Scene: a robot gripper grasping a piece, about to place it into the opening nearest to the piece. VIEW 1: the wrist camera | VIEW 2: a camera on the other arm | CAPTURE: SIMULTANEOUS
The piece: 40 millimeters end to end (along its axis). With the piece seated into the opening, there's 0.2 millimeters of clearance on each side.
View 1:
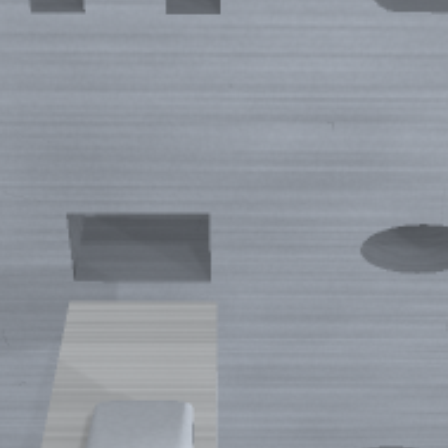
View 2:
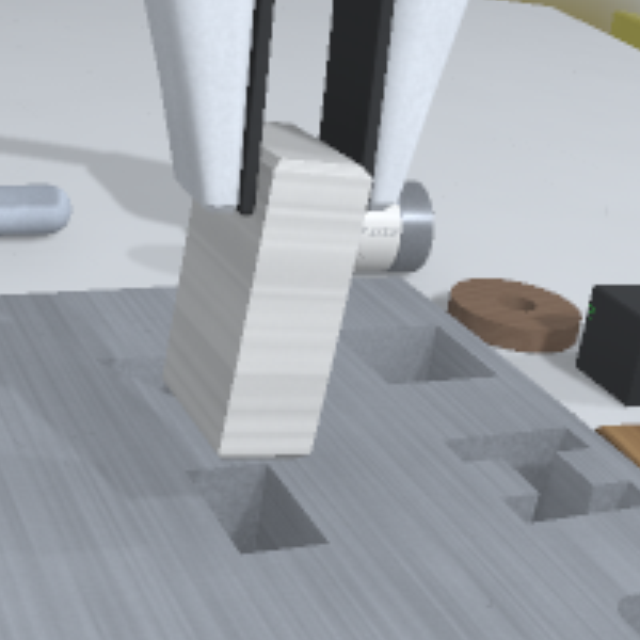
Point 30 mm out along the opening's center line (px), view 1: x=129, y=365
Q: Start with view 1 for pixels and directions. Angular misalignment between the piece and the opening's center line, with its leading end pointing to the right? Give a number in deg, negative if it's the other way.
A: 1
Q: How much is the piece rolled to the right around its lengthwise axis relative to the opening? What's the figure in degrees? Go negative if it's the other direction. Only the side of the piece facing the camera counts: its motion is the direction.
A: 0
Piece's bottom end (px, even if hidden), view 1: x=145, y=332
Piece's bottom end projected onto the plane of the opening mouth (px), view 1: x=150, y=277
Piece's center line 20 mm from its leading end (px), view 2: x=258, y=288
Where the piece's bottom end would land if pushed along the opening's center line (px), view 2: x=220, y=514
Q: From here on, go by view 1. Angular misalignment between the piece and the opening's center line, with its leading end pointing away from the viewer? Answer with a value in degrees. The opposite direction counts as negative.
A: 5
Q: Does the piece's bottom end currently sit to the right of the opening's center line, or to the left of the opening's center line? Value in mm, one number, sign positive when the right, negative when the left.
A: 2.0
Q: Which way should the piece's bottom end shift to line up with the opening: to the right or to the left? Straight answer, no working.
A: Left
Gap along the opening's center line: 15.0 mm
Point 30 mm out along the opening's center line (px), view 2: x=279, y=317
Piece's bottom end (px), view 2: x=231, y=422
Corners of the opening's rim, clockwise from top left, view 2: x=185, y=470, x=267, y=462, x=329, y=543, x=240, y=554
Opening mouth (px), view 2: x=254, y=505
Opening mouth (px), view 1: x=140, y=248
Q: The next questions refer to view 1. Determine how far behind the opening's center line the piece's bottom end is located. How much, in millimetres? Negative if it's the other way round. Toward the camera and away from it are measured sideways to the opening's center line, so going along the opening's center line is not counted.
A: 5.7
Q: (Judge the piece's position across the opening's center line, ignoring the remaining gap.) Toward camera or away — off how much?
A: 5.7 mm away from the camera.
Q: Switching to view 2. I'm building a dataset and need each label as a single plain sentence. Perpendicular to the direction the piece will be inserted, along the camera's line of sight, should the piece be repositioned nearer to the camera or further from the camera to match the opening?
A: It should be repositioned further from the camera.
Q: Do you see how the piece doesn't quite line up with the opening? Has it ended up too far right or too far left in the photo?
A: It's ended up too far left.
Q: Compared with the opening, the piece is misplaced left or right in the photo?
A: Left
